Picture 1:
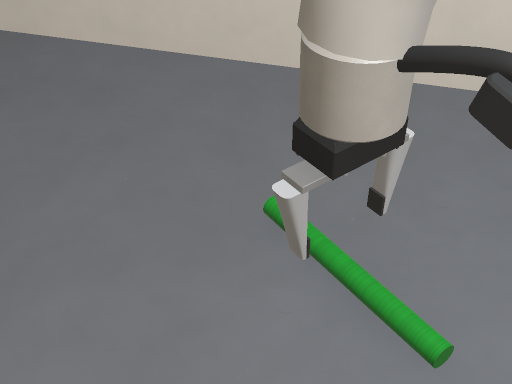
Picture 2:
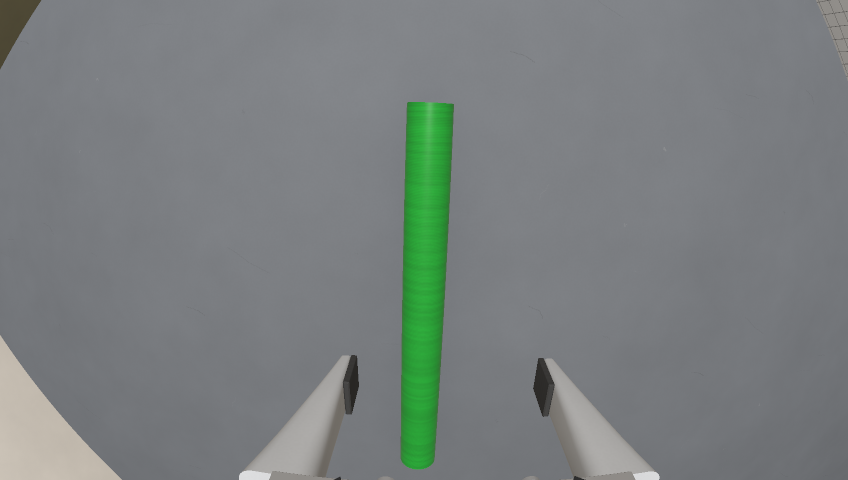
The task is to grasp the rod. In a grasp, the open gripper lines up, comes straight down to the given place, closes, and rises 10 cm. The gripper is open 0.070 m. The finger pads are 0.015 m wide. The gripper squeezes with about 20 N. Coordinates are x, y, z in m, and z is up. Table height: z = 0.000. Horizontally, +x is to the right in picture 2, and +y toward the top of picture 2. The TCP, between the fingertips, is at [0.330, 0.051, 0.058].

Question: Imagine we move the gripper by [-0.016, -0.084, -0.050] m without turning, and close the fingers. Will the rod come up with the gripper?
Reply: Yes

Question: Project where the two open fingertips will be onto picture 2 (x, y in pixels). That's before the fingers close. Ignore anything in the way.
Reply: [354, 438] and [473, 442]

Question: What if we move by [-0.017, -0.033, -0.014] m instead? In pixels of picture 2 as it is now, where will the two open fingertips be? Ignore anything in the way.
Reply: [331, 410] and [483, 416]

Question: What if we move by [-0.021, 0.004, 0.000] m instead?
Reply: [306, 360] and [484, 367]

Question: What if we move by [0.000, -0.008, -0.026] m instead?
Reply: [368, 353] and [521, 355]
